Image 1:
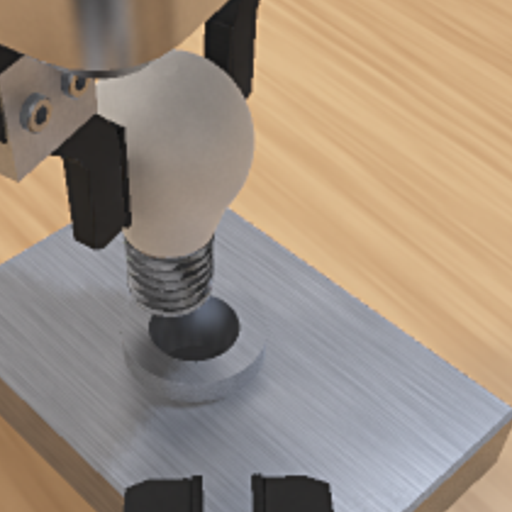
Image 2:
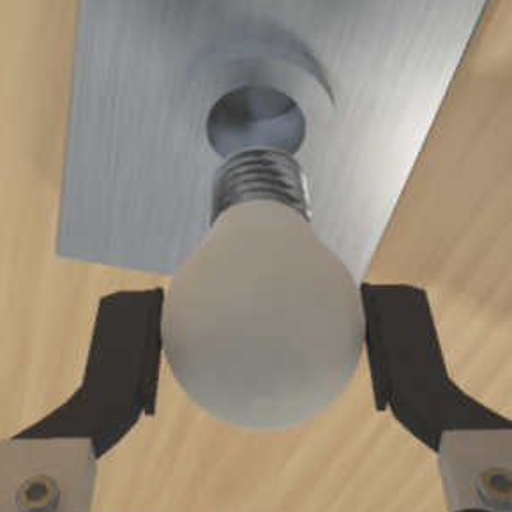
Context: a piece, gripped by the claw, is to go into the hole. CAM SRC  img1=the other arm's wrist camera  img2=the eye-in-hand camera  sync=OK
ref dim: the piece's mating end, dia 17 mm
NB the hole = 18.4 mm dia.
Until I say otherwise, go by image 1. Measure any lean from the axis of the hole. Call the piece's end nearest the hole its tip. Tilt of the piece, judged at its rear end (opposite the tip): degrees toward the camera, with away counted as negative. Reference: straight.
2.0°

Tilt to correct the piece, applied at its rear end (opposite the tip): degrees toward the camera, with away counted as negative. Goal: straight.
-2.0°

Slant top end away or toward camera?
away

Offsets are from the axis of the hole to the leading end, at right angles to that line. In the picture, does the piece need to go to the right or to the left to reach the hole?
It needs to go to the right.

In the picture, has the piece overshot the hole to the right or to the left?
It has overshot to the left.

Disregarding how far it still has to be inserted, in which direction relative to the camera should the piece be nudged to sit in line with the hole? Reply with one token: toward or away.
toward

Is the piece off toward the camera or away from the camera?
away from the camera

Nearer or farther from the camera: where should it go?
nearer
